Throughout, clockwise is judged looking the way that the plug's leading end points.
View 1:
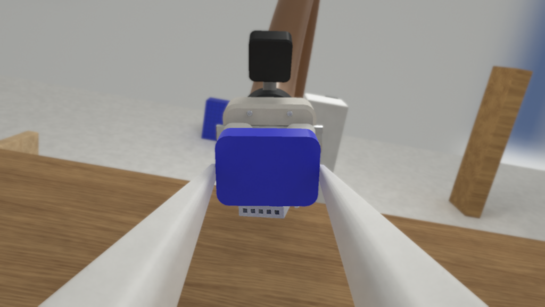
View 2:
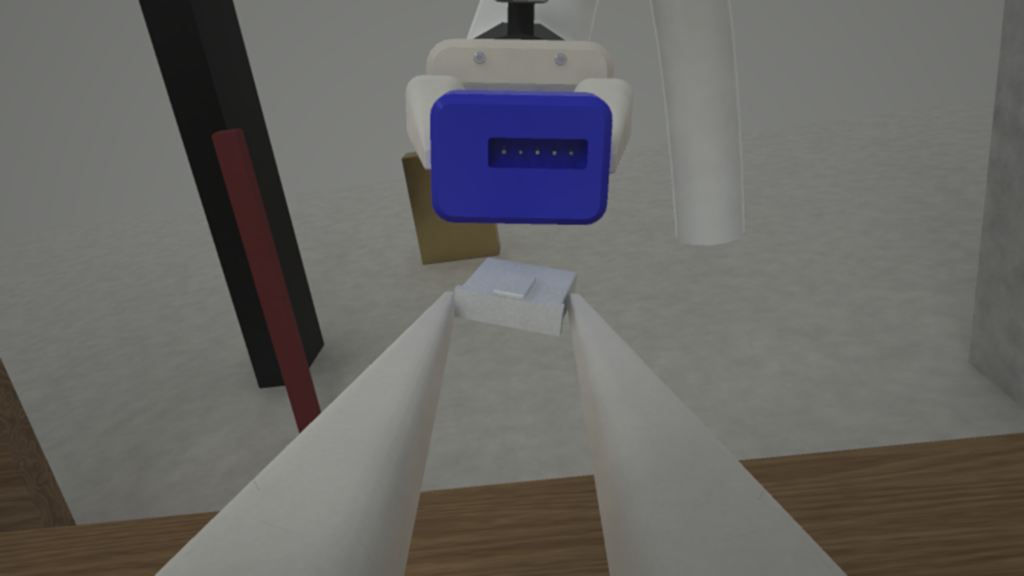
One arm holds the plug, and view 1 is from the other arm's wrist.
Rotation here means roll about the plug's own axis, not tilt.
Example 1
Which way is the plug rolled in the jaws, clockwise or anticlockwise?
clockwise

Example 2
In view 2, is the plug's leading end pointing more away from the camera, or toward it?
away
